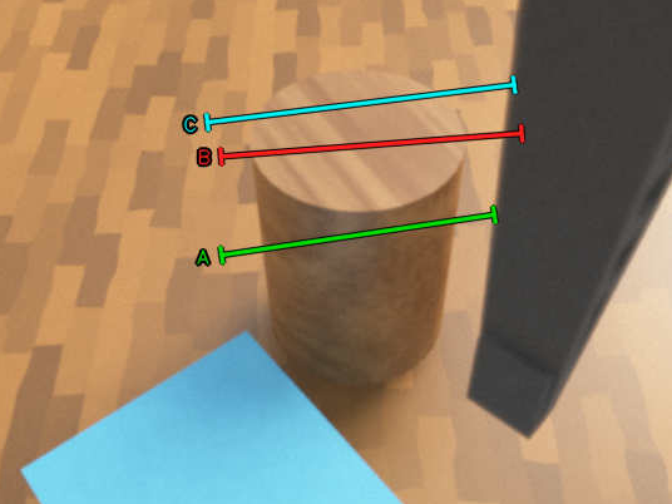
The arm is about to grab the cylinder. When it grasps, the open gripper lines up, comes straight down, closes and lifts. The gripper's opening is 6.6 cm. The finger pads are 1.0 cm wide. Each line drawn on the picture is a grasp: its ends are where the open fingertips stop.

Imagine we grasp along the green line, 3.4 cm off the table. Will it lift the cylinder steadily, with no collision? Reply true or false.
true
